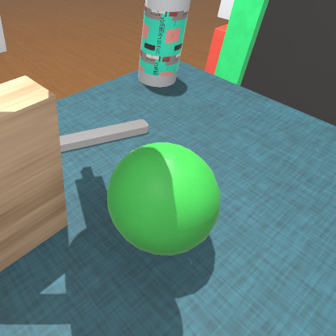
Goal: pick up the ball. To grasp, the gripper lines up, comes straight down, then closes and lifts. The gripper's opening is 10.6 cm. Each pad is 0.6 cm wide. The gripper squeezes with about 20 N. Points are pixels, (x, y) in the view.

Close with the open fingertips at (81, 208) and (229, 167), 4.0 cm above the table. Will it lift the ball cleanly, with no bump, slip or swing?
Yes.
